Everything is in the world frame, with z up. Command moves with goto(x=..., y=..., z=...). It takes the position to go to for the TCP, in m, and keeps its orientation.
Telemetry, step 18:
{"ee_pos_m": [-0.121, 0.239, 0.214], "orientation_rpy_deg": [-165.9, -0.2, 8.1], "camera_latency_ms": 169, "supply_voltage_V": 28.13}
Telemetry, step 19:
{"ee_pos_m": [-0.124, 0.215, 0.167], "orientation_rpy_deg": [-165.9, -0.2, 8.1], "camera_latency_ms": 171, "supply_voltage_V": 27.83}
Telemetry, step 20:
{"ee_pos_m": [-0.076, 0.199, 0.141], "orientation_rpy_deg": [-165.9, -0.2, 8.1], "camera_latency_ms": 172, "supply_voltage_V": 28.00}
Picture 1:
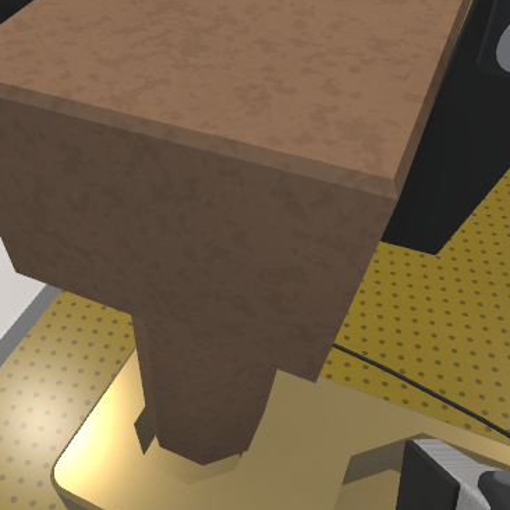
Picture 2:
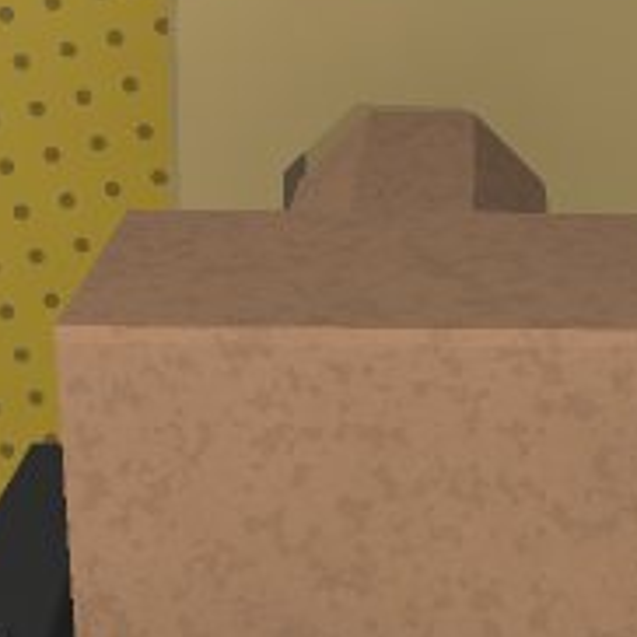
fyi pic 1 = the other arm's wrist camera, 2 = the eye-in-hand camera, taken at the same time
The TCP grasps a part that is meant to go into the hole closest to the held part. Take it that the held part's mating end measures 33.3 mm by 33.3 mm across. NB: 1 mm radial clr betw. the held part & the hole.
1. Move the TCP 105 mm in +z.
goto(x=-0.076, y=0.199, z=0.246)

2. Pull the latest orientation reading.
[-165.9, -0.2, 8.1]
